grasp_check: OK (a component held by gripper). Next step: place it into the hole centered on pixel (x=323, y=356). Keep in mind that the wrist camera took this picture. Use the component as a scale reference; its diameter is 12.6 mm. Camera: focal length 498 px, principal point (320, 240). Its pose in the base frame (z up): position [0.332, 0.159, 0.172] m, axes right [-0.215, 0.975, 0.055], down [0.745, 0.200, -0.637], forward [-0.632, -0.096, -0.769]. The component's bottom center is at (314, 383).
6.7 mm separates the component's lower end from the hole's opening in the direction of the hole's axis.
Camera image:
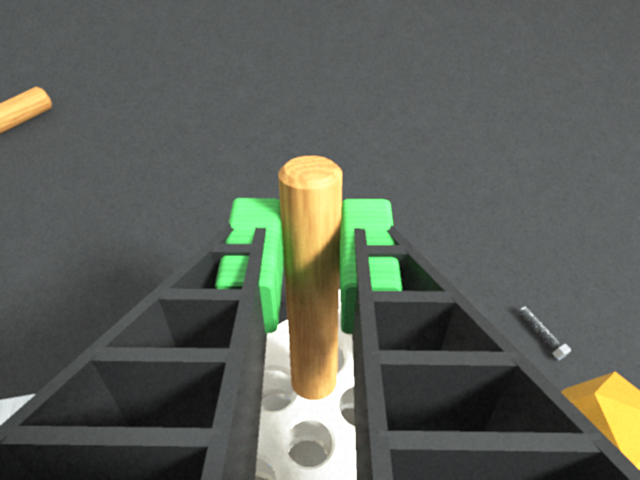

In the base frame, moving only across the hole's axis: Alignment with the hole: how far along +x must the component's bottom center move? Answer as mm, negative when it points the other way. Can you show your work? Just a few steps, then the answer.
Move right ≈ 1.8 mm, along [-0.10, 0.99, 0.00]
Move farther from the camera ≈ 12.1 mm, along [-0.99, -0.10, 0.00]
x: 1.8 × -0.1 + 12.1 × -0.99 = -12.2 mm
Final answer: -12.2

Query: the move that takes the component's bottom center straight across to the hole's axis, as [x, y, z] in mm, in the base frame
[-12.2, 0.6, 0.0]

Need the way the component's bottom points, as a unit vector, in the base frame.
[0.22, 0.11, -0.97]

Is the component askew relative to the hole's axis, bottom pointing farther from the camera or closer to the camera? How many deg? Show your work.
If it were straight, the component would be seen about 24° from end-on
It's seen about 37° from end-on
Its back end leans 37 - 24 = 13° farther from the camera, so its bottom points closer to the camera
Final answer: 13° closer

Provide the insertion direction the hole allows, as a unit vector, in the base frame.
[0.00, 0.00, -1.00]

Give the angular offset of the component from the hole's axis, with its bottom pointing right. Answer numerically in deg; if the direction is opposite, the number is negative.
5

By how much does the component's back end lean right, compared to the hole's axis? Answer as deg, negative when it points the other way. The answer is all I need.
-5

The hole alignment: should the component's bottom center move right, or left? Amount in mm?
1.8 mm right

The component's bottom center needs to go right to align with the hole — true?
yes

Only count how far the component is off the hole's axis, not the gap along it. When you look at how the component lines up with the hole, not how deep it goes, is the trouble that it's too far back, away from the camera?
No

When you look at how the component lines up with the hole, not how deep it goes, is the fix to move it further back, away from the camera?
Yes

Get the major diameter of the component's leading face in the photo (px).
37

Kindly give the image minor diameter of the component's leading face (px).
30

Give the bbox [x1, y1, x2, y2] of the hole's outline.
[302, 337, 344, 376]

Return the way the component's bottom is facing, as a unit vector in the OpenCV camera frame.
[0.00, 0.80, 0.59]

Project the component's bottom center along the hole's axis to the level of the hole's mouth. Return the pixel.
(313, 393)
